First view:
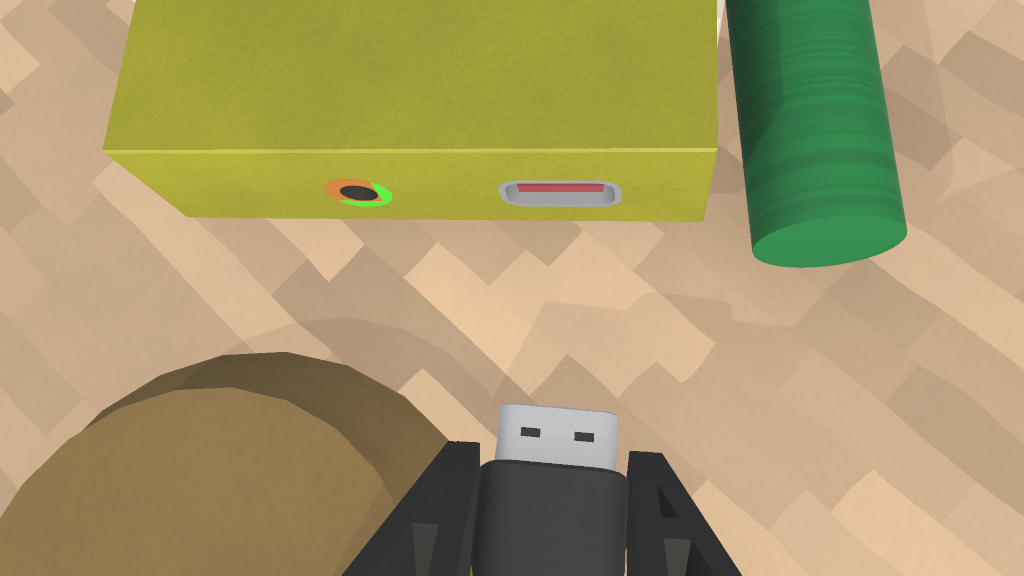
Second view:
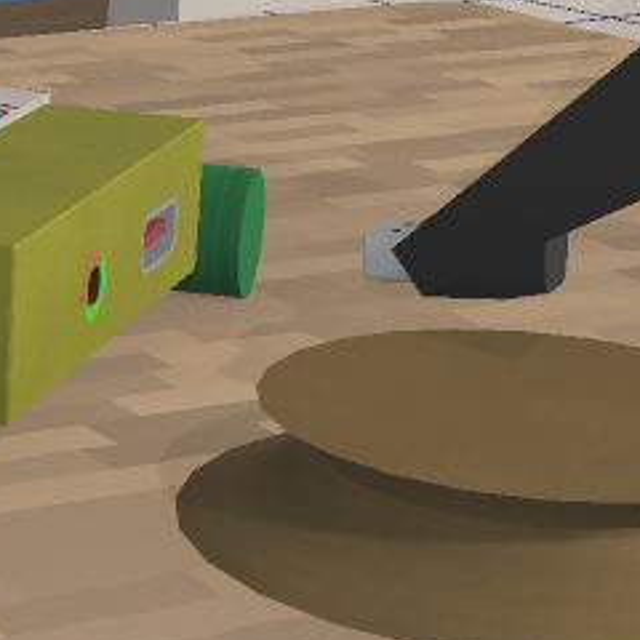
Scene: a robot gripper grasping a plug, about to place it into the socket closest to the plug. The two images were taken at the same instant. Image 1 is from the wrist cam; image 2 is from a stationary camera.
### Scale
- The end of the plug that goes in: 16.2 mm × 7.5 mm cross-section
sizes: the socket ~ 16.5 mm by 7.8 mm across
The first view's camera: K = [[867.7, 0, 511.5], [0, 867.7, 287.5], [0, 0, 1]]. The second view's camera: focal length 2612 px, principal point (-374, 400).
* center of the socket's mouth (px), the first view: (560, 193)
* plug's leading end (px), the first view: (559, 413)
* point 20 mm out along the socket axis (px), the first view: (553, 321)
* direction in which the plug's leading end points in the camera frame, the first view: [0.10, -0.92, 0.39]
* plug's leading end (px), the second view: (376, 251)
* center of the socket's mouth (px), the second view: (158, 235)
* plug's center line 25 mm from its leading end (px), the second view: (547, 255)
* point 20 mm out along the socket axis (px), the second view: (284, 251)
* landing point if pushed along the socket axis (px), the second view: (162, 226)
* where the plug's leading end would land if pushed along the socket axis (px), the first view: (569, 190)
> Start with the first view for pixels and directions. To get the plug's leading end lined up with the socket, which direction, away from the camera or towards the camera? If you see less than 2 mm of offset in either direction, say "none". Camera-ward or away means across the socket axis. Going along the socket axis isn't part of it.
none
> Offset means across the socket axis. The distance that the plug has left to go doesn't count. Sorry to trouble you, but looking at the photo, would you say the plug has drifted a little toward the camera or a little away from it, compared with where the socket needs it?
toward
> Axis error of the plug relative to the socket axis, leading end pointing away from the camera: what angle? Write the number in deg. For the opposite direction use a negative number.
6
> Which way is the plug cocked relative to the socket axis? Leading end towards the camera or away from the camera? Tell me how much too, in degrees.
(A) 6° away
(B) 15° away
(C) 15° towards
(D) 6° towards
A
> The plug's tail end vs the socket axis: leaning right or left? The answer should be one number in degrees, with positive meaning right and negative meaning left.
-2
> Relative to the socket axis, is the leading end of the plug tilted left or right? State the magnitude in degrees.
right, 2°
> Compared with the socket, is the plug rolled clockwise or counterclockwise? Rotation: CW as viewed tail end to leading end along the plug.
clockwise
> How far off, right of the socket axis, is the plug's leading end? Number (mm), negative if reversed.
1.4
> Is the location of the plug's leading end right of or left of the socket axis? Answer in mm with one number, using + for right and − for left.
1.4
